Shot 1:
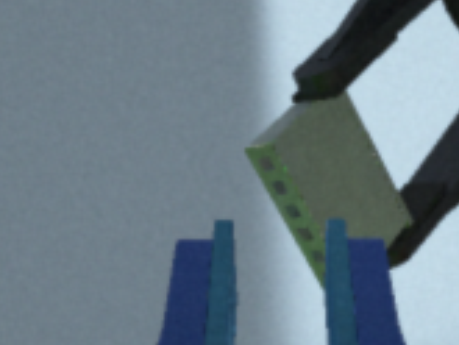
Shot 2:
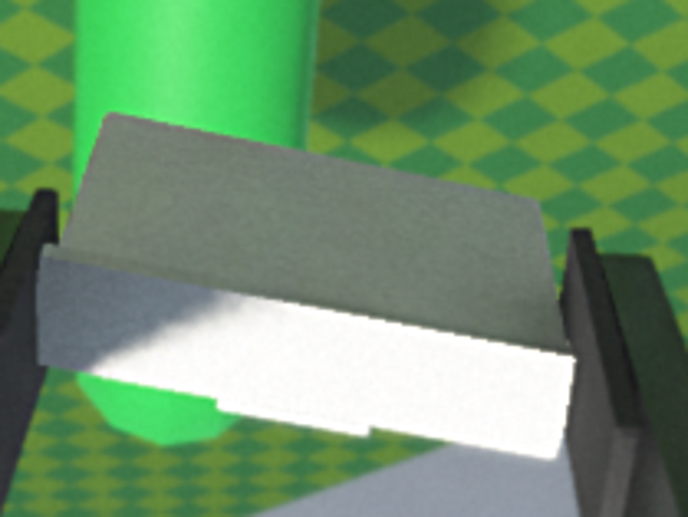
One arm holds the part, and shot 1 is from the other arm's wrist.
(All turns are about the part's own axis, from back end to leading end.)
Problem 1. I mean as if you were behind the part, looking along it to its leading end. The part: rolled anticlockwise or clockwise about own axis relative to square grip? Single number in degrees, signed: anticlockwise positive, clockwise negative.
-8
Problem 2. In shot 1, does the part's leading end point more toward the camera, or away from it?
toward
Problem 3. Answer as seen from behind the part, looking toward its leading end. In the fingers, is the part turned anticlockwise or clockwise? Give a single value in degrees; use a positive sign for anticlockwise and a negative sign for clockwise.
-8
